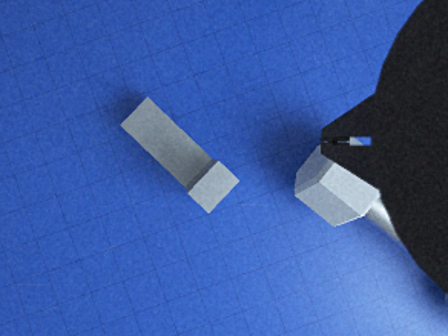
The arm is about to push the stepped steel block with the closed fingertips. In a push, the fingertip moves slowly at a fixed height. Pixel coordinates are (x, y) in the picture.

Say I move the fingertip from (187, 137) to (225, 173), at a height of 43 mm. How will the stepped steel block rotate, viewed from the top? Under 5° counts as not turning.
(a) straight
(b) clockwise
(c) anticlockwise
b
